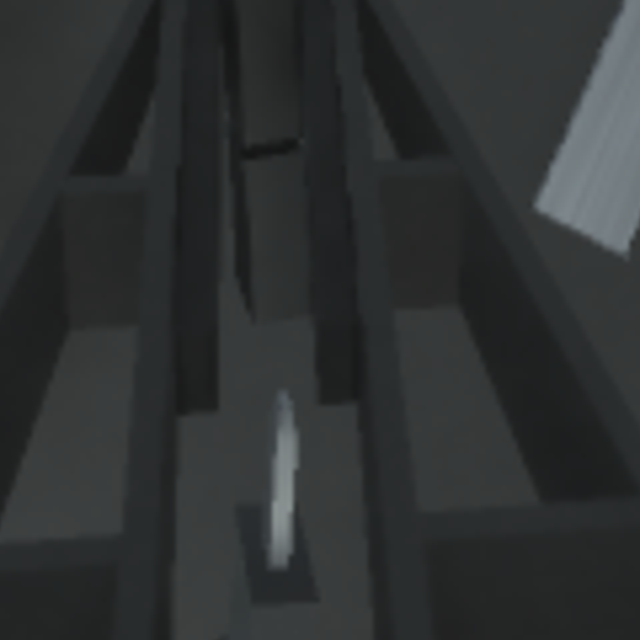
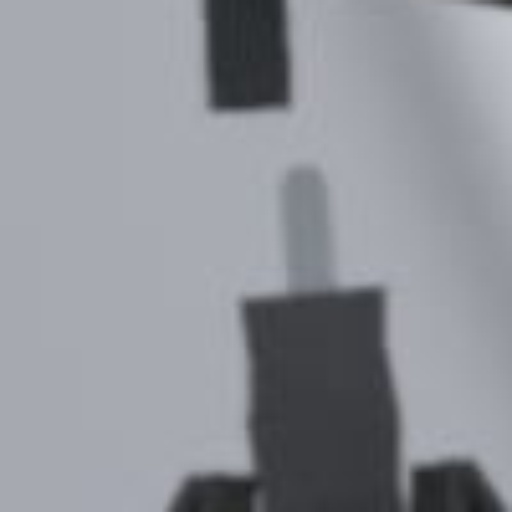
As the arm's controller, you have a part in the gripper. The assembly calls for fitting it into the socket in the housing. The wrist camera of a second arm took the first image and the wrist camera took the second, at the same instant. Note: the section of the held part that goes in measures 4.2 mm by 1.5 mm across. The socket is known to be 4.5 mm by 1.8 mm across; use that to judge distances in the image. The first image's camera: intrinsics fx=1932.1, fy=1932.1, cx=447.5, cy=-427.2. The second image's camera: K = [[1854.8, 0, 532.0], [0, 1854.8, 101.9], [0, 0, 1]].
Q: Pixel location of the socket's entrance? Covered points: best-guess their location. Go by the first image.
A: (273, 295)

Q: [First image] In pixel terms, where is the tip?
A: (284, 400)

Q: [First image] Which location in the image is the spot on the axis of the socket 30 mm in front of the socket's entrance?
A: (292, 635)

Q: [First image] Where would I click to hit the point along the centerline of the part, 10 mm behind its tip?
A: (277, 520)

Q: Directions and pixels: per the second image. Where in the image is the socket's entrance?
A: (250, 102)

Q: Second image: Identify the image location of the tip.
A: (301, 167)

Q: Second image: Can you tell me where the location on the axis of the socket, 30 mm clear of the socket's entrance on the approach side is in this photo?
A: (267, 441)

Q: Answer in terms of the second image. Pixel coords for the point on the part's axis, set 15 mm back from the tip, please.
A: (315, 329)

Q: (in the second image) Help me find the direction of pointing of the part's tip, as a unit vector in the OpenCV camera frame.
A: [-0.13, -0.89, 0.44]

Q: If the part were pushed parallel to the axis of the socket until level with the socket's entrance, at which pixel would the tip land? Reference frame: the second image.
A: (297, 99)

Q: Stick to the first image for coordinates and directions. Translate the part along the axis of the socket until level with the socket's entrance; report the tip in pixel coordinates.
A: (280, 324)

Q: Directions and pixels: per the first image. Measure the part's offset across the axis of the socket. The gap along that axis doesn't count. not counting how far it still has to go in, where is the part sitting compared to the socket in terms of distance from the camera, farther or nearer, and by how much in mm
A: nearer, 4.2 mm

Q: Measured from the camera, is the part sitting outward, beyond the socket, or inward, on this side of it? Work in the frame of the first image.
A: Inward

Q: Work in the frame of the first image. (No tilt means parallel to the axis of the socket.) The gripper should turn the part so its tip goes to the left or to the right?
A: So the tip goes to the left.

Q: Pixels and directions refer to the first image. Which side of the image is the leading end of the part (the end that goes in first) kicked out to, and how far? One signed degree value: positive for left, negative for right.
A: -6°

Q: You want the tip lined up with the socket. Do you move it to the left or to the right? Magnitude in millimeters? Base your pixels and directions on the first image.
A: 0.4 mm left

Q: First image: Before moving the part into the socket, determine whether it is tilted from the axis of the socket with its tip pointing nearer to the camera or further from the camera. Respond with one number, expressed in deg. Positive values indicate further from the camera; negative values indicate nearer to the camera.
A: +2

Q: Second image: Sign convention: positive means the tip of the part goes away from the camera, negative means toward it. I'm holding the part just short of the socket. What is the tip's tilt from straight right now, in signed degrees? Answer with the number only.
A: 6

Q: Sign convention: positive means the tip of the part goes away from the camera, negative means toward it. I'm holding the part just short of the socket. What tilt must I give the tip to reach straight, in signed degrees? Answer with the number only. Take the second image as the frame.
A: -6

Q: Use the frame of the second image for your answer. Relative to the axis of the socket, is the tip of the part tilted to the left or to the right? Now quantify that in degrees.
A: 1 deg left
